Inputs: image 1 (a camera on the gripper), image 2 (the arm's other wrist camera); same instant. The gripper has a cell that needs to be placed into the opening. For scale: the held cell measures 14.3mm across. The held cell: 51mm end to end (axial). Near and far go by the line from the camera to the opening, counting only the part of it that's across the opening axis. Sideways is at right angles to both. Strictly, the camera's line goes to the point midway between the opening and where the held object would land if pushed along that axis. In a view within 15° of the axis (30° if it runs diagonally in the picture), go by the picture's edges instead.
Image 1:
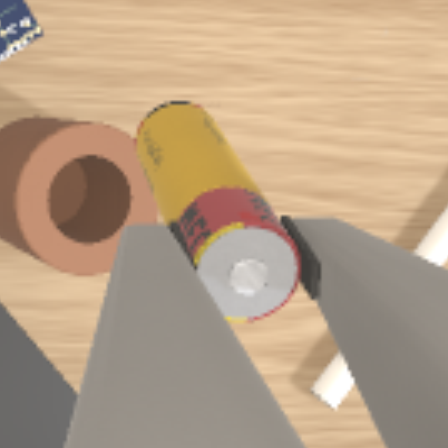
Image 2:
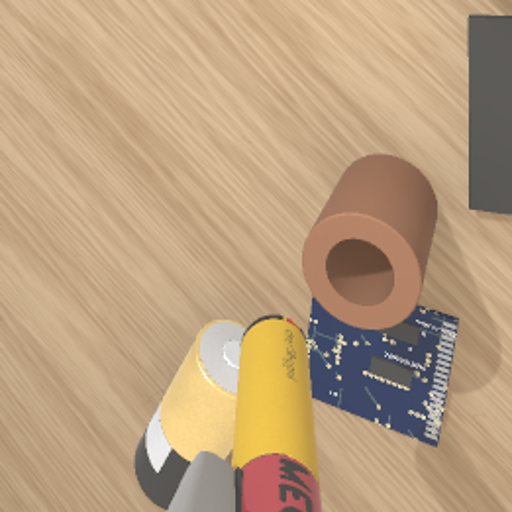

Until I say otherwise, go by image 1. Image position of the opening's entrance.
(89, 199)
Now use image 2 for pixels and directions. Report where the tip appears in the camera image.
(273, 346)
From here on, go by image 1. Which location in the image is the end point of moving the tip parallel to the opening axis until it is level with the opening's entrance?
(125, 134)
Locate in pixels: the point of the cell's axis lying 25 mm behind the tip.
(206, 197)
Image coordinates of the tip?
(176, 140)
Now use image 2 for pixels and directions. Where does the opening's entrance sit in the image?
(359, 272)
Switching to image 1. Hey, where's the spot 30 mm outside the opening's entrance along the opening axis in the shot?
(150, 218)
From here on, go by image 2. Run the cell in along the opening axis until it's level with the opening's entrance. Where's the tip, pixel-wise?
(306, 281)
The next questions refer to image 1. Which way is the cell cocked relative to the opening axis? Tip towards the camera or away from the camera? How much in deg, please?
9° away
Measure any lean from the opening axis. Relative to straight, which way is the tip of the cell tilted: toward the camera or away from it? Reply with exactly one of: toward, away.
away
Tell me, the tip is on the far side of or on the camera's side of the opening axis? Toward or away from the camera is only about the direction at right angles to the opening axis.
far side
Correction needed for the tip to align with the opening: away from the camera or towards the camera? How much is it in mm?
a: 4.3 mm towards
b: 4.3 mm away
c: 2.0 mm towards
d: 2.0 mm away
a
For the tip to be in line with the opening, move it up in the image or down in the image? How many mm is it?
13.6 mm down
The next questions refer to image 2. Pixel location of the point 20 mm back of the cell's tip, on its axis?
(274, 415)
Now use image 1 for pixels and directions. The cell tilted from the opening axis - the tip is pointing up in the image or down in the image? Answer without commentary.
up
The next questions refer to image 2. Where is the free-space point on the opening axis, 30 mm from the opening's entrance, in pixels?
(326, 359)
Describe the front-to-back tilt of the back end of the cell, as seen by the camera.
Leaning toward the camera
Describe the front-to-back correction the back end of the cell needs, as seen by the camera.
Leaning away from the camera
